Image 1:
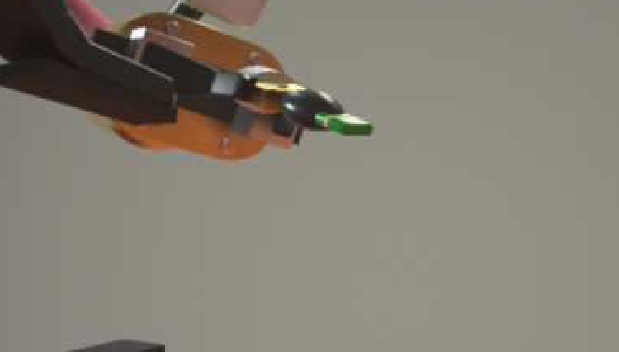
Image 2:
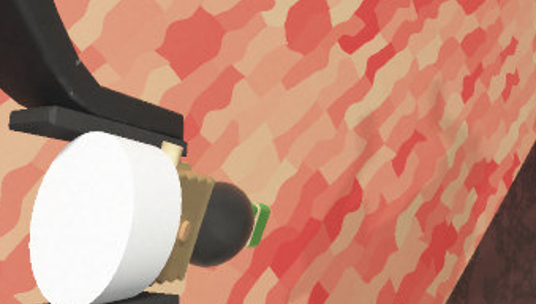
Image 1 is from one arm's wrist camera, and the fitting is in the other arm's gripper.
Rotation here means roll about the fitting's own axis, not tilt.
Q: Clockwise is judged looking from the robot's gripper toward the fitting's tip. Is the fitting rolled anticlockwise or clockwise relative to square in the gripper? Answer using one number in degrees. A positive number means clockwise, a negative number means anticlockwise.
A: 16.6
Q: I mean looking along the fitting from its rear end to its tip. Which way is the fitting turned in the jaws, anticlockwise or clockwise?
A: Clockwise
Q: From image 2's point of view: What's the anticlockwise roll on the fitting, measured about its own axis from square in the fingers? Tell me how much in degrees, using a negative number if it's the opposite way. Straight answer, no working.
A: -16.6
